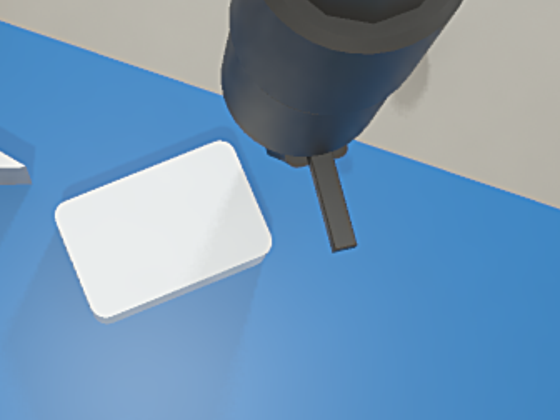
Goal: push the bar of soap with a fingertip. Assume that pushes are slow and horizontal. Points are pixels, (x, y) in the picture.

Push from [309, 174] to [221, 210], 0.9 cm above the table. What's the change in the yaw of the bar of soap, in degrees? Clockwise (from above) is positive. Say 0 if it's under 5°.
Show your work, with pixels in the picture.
In the picture, it goes mostly left.
The center of mass is at [162, 233].
The push's line passes through the center of mass.
Pushing left, through the center of mass, slides it with almost no turn.
Answer: 0
